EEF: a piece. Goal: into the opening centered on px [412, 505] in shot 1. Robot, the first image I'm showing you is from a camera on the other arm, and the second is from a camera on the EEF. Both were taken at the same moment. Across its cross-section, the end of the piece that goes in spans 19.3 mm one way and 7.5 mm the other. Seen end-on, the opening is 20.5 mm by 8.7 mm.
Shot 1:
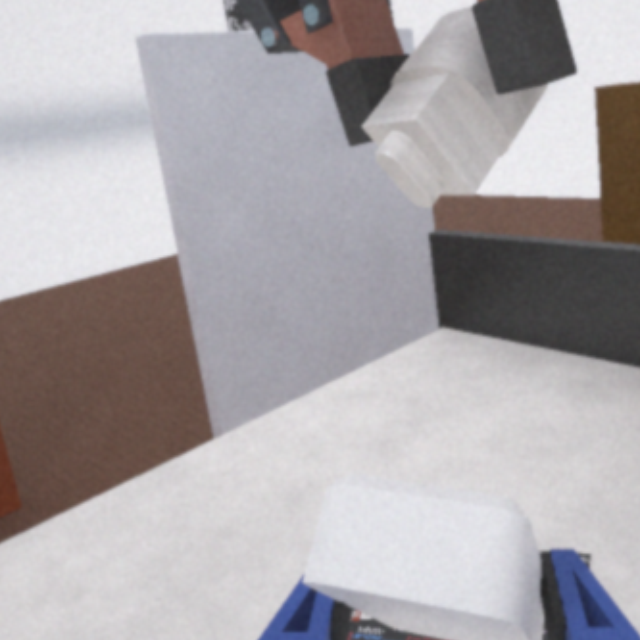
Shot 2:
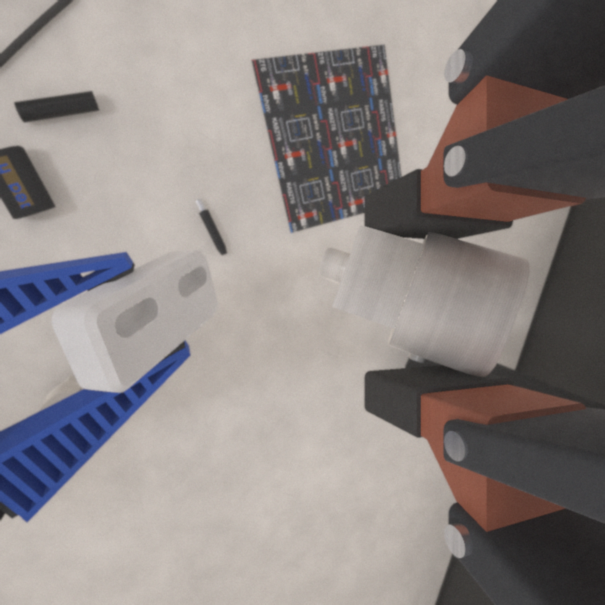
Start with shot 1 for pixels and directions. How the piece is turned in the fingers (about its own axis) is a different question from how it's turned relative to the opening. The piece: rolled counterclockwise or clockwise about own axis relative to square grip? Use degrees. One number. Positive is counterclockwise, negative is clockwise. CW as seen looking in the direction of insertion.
-2
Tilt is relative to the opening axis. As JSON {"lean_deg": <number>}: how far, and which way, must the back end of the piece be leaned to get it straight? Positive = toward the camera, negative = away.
{"lean_deg": -8}
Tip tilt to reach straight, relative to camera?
8° toward the camera.
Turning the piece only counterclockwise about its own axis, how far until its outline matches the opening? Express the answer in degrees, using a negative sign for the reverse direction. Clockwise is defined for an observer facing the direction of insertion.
28
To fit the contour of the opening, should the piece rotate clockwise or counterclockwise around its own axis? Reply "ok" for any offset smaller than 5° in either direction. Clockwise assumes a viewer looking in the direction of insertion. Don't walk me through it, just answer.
Counterclockwise
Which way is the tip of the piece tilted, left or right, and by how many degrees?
Left, 19 degrees
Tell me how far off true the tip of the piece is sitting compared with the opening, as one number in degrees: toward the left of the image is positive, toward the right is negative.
19°
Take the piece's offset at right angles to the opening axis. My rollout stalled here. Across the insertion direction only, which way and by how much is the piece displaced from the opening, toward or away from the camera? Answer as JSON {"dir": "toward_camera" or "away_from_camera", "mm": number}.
{"dir": "away_from_camera", "mm": 4.6}
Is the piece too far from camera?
Yes
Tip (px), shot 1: (403, 181)
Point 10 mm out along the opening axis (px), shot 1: (424, 448)
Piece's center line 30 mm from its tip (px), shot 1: (466, 91)
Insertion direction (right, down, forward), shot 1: [-0.19, 0.83, -0.53]
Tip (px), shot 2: (327, 264)
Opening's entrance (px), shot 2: (139, 316)
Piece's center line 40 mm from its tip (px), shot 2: (483, 314)
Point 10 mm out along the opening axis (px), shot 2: (162, 317)
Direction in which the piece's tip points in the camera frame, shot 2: [-0.92, -0.32, 0.21]
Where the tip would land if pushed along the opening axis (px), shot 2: (121, 271)
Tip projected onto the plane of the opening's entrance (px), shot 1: (320, 490)
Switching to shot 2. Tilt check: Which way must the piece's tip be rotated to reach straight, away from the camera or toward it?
The tip must be rotated 7° away from the camera.
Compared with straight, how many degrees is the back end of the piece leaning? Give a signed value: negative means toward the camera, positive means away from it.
+7°
